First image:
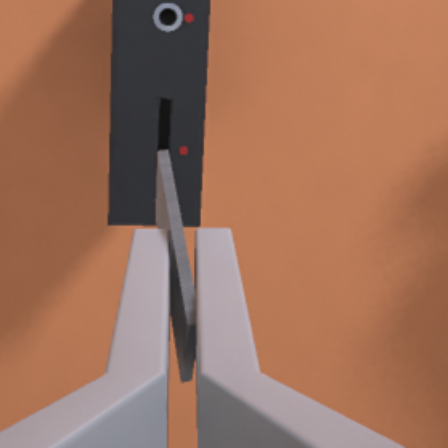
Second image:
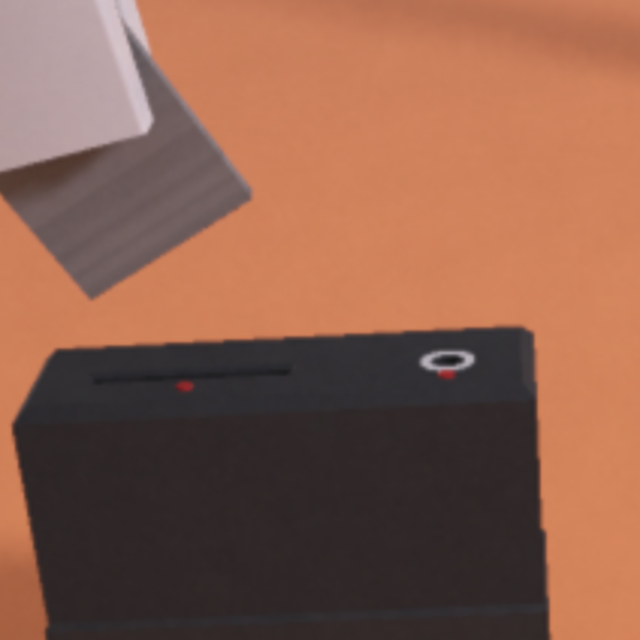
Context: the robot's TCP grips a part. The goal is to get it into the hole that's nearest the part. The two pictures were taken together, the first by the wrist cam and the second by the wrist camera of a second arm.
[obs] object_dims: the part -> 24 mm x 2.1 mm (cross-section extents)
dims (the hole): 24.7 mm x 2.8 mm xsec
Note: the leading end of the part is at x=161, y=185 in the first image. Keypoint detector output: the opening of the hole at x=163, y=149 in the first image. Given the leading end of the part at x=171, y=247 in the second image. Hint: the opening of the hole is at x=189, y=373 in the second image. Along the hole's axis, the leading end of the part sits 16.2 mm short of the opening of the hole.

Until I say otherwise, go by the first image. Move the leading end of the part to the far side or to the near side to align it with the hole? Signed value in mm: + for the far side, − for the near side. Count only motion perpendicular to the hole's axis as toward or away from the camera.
0

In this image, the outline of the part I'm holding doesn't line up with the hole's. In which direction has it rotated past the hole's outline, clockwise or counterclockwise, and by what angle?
Counterclockwise, 2.2°.

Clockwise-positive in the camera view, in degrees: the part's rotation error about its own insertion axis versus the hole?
-2.2°

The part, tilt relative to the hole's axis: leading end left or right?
Left

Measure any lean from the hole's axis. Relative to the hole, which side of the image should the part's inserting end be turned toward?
Right

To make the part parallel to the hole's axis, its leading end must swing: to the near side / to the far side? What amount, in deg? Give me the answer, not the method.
28.5° to the far side

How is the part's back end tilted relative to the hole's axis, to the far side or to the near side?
Far side
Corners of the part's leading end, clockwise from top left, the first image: x=157, y=150, x=168, y=149, x=164, y=215, x=155, y=217
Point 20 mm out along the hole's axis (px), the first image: x=160, y=194
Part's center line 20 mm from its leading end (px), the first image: x=177, y=282
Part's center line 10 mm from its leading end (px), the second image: x=119, y=182
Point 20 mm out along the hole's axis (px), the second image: x=168, y=215
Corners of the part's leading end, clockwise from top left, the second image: x=92, y=293, x=253, y=191, x=253, y=199, x=91, y=301
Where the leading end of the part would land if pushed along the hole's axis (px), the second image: x=188, y=373
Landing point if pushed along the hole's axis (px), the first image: x=163, y=150

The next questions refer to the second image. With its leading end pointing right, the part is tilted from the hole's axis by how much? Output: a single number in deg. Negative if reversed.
+29.9

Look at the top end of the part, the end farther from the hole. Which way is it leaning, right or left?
Left
